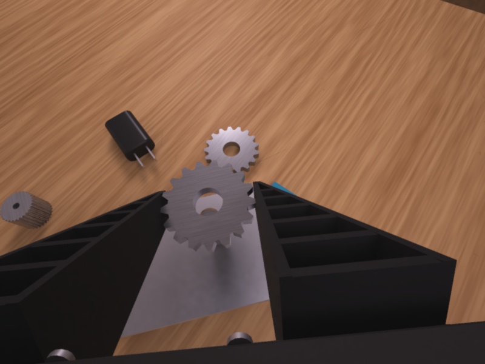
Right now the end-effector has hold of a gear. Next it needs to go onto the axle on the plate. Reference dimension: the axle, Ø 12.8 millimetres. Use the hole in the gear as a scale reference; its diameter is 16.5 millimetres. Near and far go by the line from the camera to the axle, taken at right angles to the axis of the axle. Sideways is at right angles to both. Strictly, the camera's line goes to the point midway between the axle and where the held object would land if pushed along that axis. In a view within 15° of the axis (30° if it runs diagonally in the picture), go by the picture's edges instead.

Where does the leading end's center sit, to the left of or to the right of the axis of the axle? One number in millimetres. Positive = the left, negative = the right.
-3.4

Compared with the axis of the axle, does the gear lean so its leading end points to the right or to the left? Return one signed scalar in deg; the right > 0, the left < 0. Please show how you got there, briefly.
Leading end at (209, 206)
10 mm back along its center line: (206, 199)
If it were straight, that would be at (206, 199)
The difference has a component of 0.0 px to the right
At about 1.89 px/mm, that's 0.0 / 1.89 = 0.0 mm
Its rear end leans asin(0.0 / 10) = 0° that way
So: 0

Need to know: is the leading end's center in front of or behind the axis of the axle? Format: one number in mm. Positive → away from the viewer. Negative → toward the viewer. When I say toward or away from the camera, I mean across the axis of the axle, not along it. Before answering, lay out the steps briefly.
Leading end at (209, 206), axle at (209, 217)
Gap along the axis ≈ 6.0 mm
Pushed straight on, it lands at (211, 209)
Its miss has a component of 5.6 px away from the viewer
Scale that way ≈ 1.59 px/mm
Offset = 5.6 / 1.59 = 3.5 mm
So: +3.5

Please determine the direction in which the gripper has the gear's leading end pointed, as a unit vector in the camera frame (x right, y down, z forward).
[0.05, 0.42, 0.90]
